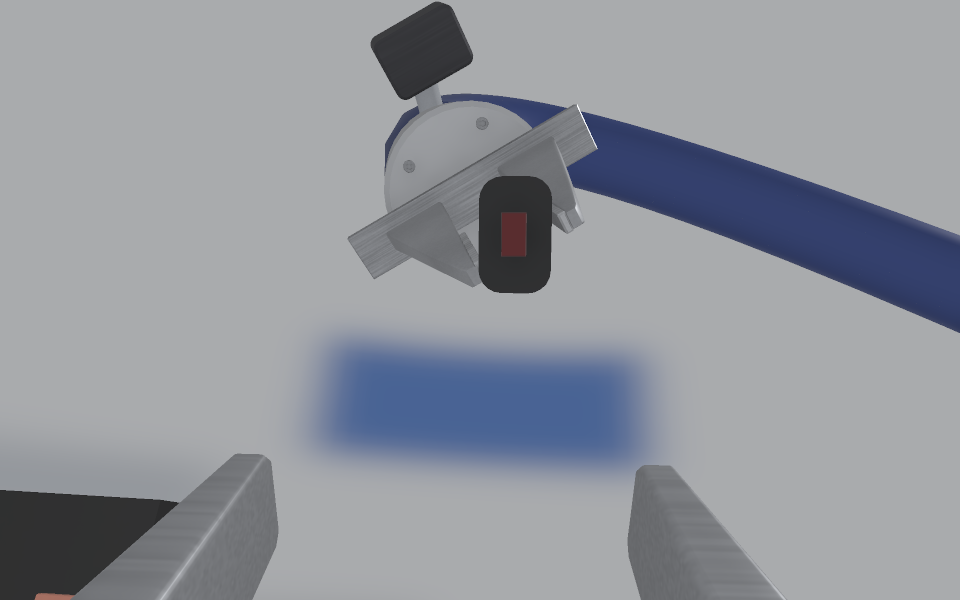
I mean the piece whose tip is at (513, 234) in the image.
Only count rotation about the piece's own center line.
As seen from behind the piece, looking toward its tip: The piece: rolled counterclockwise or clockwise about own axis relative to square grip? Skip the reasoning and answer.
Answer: counterclockwise
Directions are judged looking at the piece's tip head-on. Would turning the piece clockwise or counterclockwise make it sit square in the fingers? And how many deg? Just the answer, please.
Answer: counterclockwise, 31°
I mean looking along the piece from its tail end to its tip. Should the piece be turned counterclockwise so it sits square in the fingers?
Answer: no
